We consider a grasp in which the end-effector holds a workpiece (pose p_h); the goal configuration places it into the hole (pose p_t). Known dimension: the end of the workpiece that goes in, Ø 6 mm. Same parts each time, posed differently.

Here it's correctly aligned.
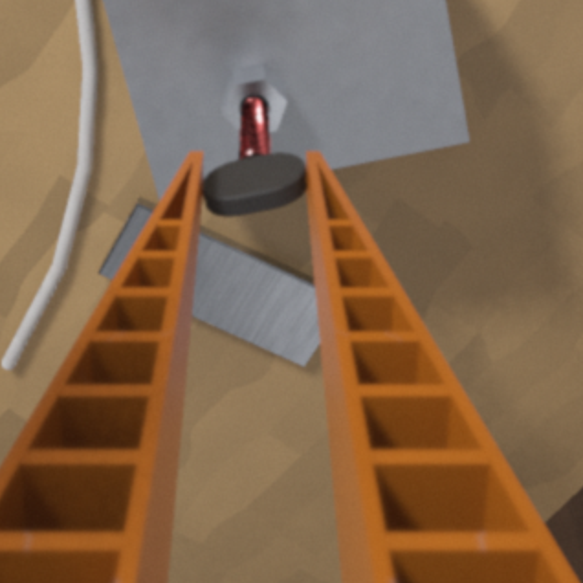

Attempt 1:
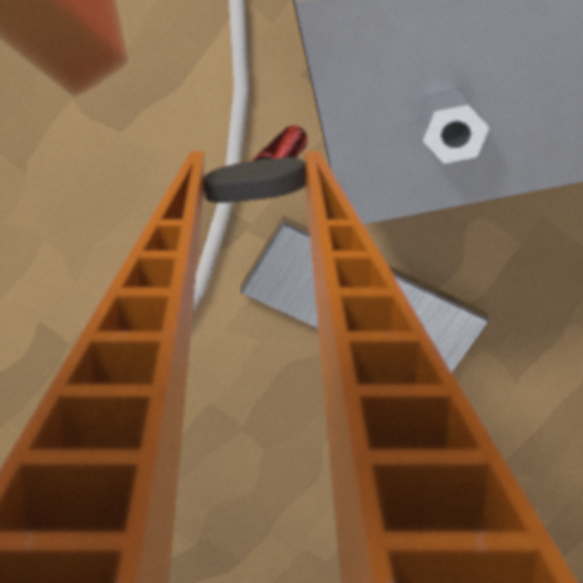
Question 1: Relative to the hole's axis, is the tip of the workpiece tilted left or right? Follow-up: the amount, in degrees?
Right, 12.2°
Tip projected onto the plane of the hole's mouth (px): [294, 136]

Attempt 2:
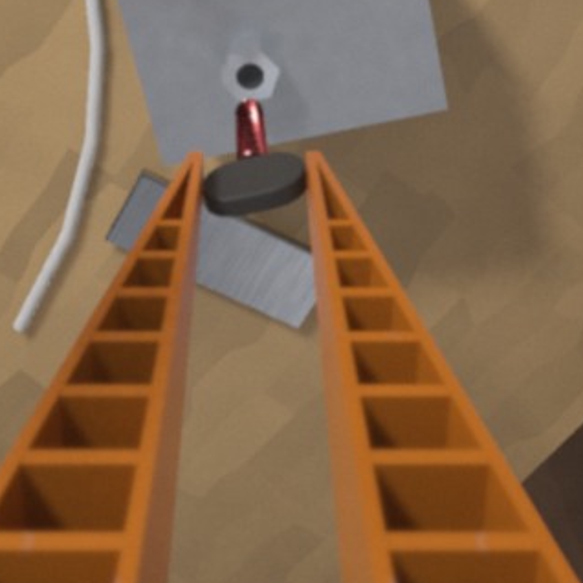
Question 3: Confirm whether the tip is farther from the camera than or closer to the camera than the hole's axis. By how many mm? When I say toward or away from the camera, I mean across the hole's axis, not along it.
Closer, 0.1 mm
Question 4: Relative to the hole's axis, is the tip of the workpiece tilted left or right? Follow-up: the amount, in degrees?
Left, 2.3°
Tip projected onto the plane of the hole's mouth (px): [249, 75]

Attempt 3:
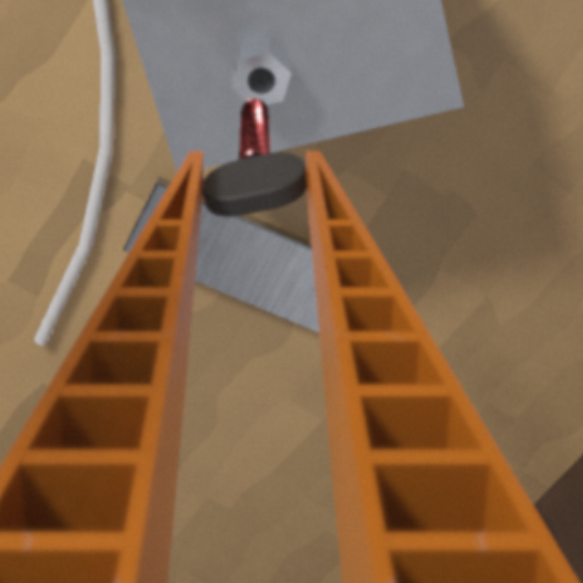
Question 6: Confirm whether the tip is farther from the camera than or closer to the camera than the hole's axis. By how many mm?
Closer, 0.1 mm
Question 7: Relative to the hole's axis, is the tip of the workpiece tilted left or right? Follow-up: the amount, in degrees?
Left, 0.3°
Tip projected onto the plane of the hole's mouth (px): [255, 80]

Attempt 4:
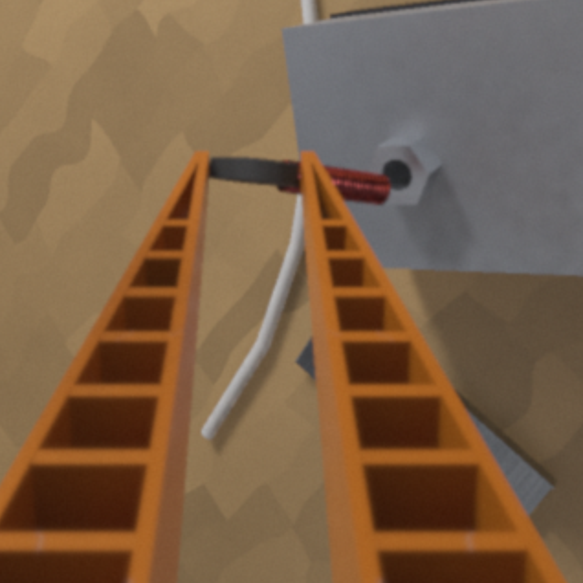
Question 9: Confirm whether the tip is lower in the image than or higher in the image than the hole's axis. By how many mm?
Higher, 0.5 mm
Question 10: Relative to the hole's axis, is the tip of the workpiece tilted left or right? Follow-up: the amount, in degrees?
Right, 30.2°
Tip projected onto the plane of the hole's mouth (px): [404, 173]

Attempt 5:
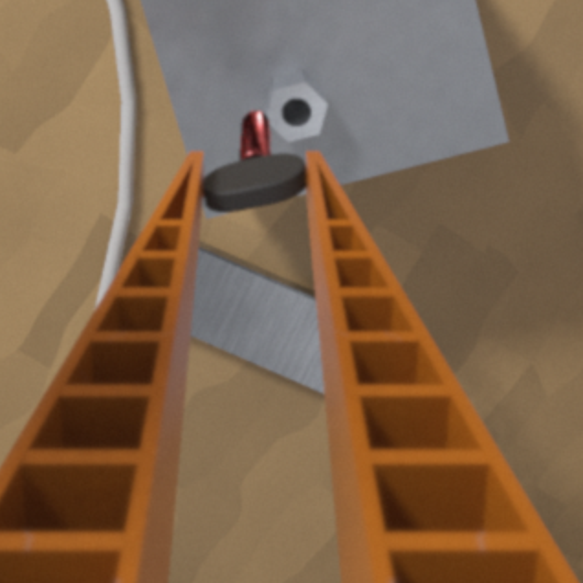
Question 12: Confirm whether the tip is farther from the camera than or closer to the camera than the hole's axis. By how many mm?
Farther, 0.1 mm
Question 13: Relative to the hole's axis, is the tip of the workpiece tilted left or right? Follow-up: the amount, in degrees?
0.0°
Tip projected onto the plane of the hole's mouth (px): [255, 115]

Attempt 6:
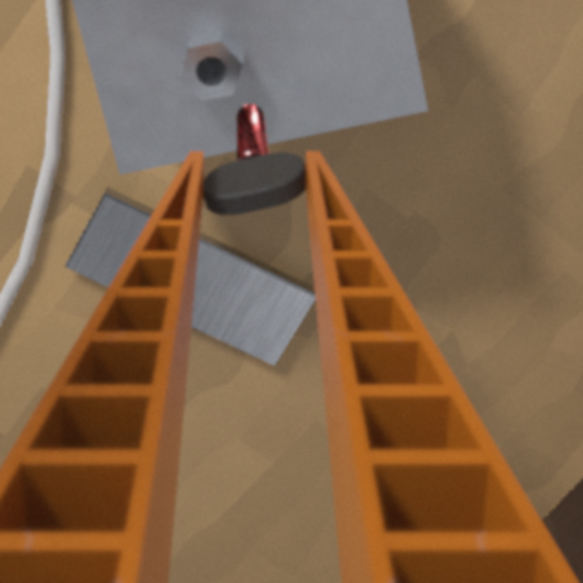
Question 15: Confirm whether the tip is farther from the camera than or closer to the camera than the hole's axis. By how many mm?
Farther, 7.8 mm
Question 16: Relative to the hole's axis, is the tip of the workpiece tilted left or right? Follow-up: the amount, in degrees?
Left, 2.0°
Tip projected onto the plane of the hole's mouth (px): [250, 109]

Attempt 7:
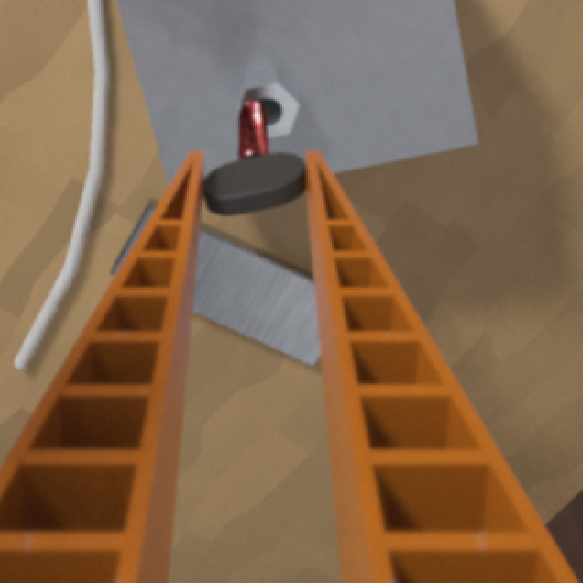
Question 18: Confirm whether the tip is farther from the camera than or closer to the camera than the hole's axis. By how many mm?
Closer, 1.4 mm
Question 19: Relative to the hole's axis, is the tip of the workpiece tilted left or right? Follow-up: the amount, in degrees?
Left, 0.9°
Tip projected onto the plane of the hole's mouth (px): [252, 105]
